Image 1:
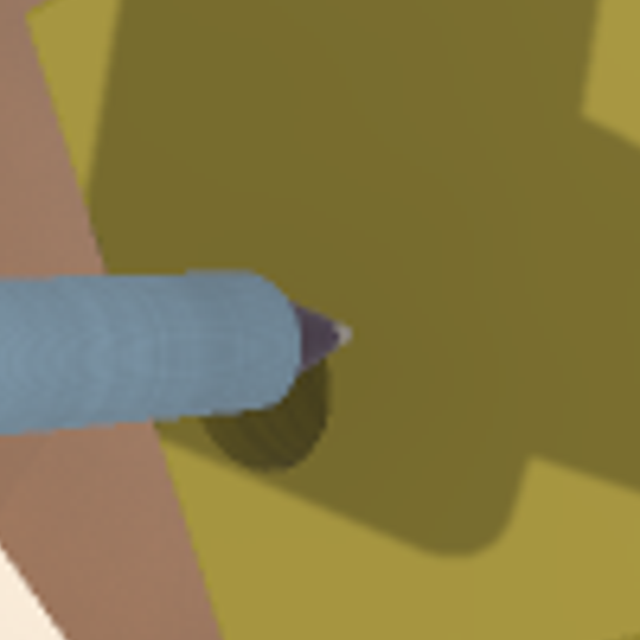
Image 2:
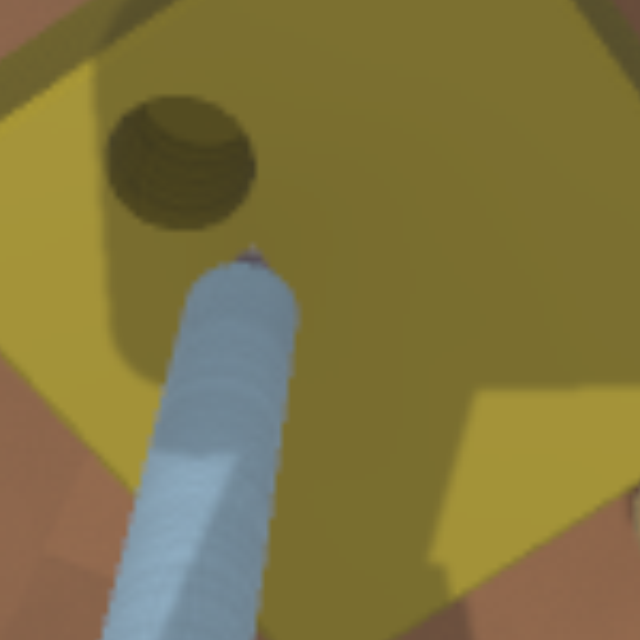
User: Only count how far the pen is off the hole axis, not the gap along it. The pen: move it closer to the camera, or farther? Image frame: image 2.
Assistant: Closer
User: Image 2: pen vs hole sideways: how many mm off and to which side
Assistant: 8 mm, right
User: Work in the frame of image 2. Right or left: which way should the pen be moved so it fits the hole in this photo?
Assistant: left
